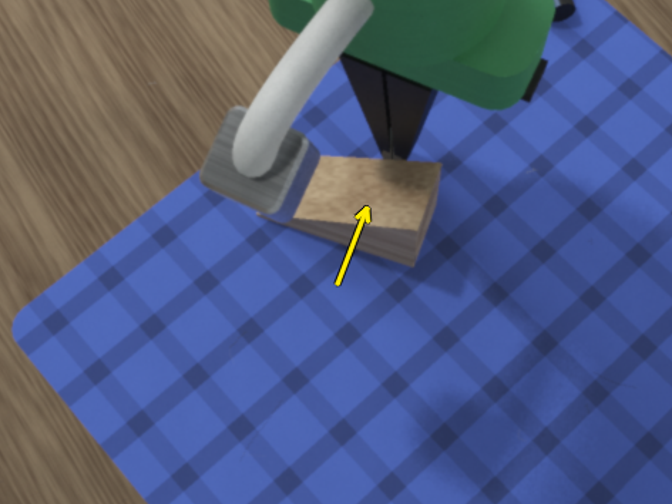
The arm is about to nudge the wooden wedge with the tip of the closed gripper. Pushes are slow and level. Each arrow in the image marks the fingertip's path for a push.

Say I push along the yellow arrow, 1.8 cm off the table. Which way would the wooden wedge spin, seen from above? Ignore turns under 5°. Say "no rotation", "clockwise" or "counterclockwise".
no rotation
